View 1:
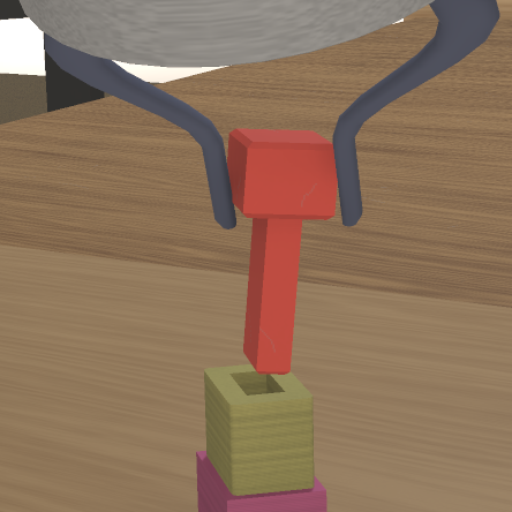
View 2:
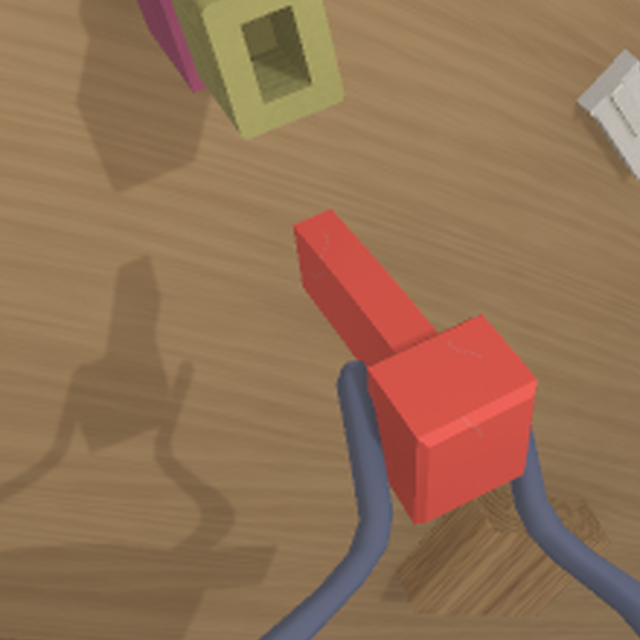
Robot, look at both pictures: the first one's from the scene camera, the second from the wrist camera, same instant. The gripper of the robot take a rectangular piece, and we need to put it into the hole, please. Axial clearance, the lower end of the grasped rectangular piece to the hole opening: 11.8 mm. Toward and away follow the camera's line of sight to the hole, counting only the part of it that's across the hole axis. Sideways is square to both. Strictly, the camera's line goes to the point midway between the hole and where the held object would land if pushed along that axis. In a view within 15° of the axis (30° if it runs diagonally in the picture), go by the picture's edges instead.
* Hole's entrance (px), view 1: (256, 382)
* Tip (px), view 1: (265, 365)
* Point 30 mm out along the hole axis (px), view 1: (253, 235)
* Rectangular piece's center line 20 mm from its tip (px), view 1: (274, 258)
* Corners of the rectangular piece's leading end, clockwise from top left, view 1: (247, 356), (272, 357), (284, 374), (259, 374)
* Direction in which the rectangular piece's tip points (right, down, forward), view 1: [-0.03, 0.98, 0.21]
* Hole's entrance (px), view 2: (277, 55)
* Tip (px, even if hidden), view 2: (314, 245)
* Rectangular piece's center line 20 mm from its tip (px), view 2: (387, 336)
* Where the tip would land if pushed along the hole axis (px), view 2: (283, 198)
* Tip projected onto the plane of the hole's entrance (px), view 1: (267, 426)

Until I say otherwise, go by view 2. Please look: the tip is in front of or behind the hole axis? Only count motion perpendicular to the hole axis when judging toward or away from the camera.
Behind

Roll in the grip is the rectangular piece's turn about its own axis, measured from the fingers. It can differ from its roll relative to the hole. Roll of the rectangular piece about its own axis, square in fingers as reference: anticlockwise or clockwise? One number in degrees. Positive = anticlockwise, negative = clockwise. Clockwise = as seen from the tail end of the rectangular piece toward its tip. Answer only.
21

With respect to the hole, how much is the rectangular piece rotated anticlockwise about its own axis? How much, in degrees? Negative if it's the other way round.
-4

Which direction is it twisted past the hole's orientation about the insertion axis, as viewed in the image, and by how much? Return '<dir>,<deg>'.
clockwise,4

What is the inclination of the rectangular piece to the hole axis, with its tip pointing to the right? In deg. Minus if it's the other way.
-5

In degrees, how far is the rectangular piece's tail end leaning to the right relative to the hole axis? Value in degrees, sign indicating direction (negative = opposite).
5

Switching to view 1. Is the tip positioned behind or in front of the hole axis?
In front

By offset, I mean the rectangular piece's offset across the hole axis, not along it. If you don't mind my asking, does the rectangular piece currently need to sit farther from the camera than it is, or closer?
farther

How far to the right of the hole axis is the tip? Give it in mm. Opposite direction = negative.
1.7

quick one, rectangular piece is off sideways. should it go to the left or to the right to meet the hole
to the left
